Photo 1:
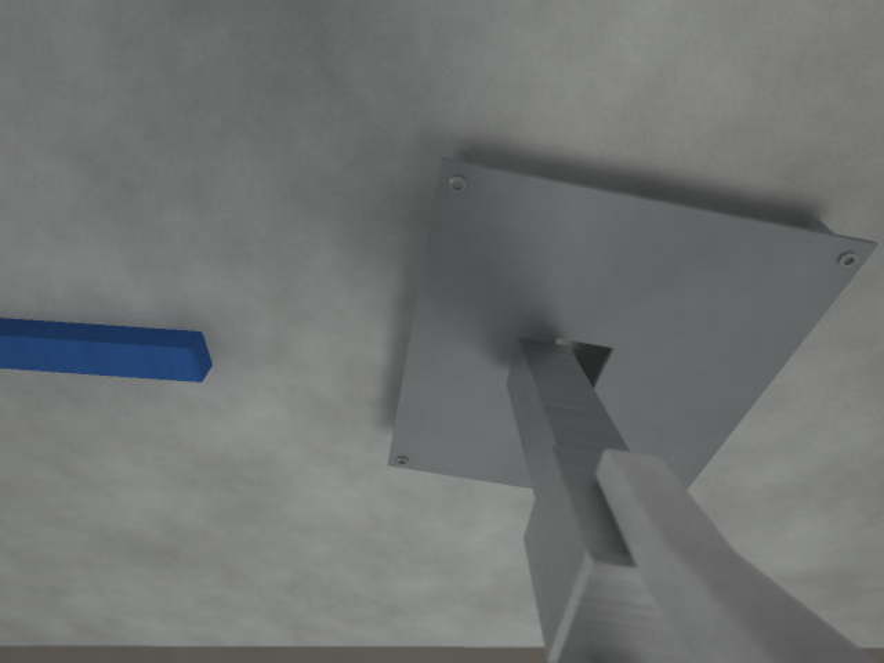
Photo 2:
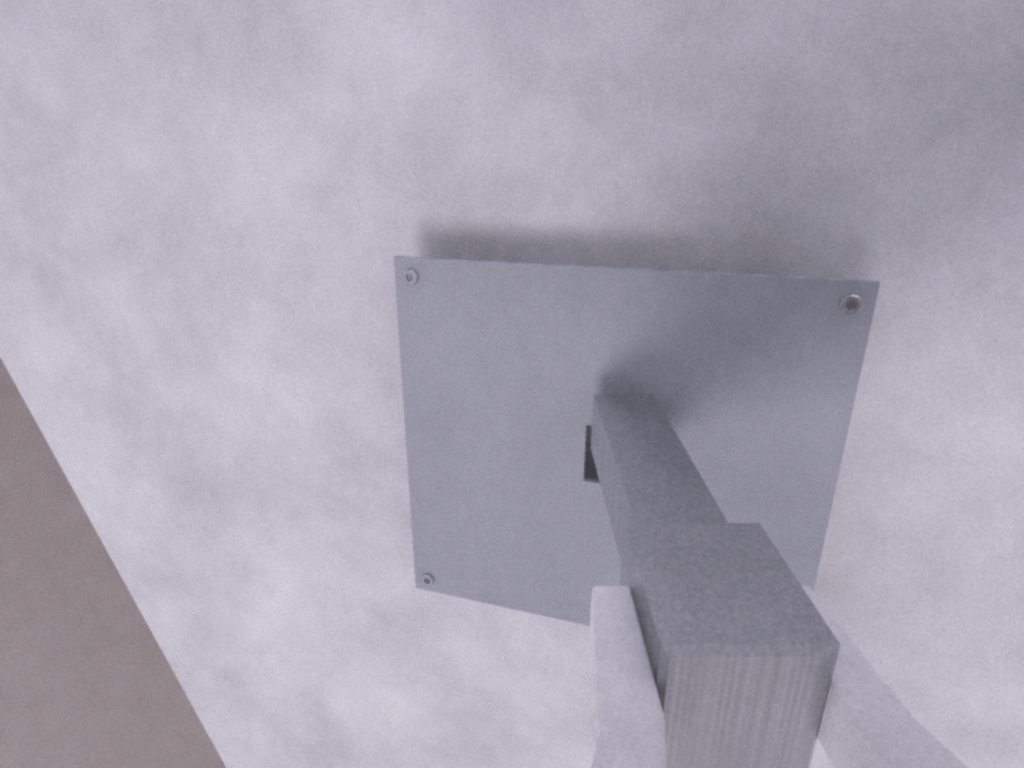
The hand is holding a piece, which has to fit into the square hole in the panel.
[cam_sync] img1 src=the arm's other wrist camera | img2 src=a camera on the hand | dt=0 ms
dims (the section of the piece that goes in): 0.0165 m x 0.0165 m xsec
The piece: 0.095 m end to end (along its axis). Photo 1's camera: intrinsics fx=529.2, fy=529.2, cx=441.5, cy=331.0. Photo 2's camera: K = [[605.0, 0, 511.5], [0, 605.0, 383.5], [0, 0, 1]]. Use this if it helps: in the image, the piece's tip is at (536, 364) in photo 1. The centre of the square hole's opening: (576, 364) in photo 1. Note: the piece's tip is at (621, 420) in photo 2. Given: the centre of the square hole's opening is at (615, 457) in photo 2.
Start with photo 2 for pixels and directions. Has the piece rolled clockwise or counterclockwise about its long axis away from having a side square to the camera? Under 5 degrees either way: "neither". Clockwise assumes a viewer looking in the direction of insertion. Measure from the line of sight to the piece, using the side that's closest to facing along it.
clockwise
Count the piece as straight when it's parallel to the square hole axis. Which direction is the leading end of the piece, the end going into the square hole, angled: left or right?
left
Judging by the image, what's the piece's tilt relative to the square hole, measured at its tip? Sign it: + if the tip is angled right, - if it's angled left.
-17°
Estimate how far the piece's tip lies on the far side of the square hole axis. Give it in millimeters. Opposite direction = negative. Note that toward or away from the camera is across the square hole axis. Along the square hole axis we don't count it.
-14.2
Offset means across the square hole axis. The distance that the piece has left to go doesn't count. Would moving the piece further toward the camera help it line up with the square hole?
No
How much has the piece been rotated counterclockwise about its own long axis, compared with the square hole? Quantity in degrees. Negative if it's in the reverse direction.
0
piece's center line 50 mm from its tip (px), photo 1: (572, 453)
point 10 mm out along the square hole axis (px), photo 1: (580, 385)
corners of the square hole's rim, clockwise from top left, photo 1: (557, 338), (614, 348), (593, 389), (540, 380)
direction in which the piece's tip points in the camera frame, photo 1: [0.00, -0.36, 0.93]
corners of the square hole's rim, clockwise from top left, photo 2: (586, 424), (650, 433), (645, 490), (583, 480)
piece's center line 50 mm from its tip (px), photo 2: (662, 522)
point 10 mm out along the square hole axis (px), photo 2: (610, 473)
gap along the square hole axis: 4.9 mm
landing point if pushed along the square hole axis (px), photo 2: (623, 414)
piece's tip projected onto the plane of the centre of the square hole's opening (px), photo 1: (535, 354)
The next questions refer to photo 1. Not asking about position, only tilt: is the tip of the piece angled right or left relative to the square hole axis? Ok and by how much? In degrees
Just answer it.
left, 8 degrees
